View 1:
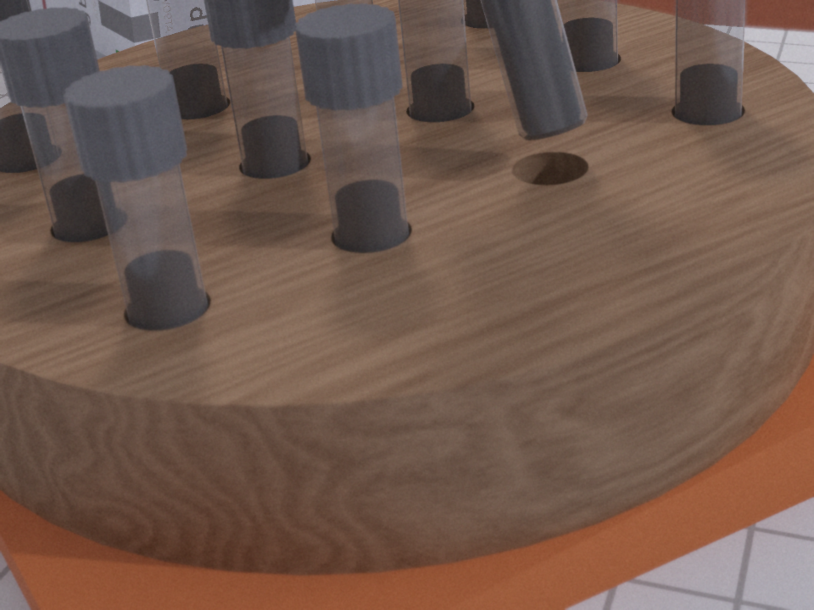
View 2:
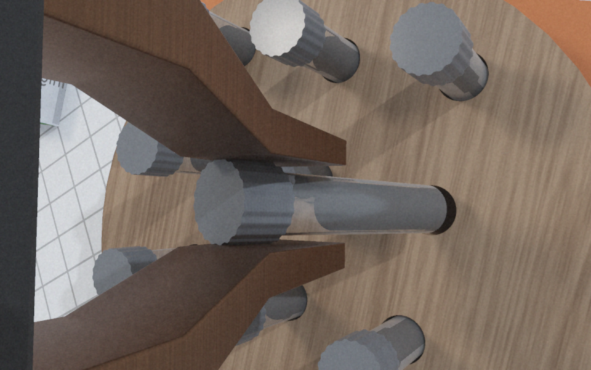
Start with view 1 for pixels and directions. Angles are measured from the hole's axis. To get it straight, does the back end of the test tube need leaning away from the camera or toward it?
Toward the camera
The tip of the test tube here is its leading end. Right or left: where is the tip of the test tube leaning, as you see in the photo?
right
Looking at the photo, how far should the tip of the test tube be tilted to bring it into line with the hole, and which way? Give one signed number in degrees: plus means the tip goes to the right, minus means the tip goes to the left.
-12.7°
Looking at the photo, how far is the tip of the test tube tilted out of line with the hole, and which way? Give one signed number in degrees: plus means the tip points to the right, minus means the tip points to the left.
12.7°
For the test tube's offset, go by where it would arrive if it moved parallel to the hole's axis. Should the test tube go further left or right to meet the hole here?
left
